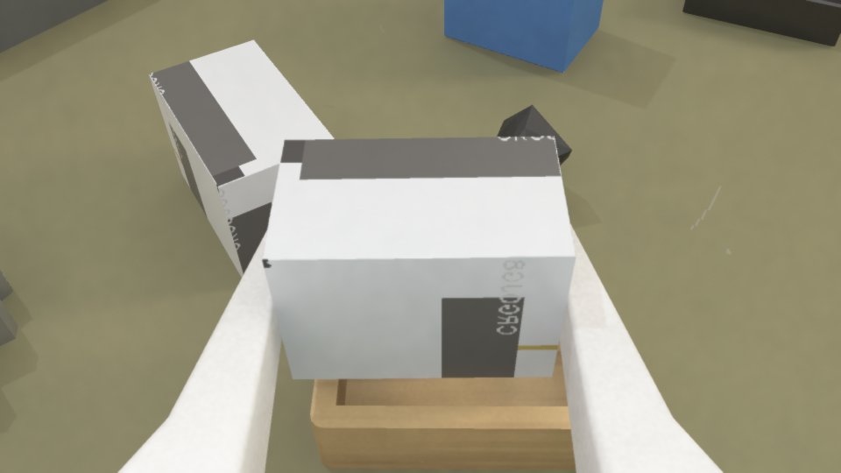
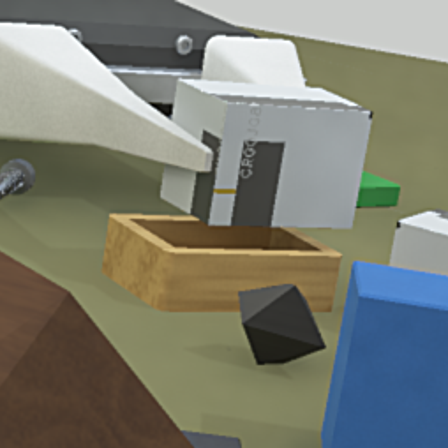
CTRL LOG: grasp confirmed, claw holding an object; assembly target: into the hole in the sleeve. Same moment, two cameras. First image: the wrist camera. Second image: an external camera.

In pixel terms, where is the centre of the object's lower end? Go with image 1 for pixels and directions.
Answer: (422, 317)
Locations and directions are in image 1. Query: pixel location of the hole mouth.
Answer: (461, 342)
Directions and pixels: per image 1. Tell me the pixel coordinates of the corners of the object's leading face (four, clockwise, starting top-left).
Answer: (307, 264), (536, 261), (551, 377), (292, 379)
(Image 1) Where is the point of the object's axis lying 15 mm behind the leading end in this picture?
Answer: (420, 259)
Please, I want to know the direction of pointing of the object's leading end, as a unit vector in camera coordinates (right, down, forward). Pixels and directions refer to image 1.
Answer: [0.02, 0.68, 0.74]
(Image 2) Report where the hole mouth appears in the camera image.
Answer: (226, 235)
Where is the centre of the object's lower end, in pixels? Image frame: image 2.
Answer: (256, 213)
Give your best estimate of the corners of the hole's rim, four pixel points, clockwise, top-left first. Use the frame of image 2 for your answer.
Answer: (127, 218), (273, 223), (323, 251), (175, 247)
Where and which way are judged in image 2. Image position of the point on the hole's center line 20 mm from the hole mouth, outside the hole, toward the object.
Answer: (239, 155)
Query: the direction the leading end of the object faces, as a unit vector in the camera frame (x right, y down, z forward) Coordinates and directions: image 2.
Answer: [-0.17, 0.92, 0.35]
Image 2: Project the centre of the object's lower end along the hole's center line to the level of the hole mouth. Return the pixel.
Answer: (252, 237)
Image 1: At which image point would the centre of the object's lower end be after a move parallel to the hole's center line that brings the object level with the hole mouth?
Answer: (422, 337)
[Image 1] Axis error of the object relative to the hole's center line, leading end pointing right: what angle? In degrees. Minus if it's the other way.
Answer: 0
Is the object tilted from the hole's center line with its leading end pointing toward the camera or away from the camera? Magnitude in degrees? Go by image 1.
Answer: 0°
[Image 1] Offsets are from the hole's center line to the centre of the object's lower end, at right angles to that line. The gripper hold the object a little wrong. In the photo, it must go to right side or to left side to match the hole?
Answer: Right side
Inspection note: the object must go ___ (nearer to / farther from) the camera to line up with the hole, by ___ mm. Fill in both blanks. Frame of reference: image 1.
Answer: Nearer to, 1.0 mm
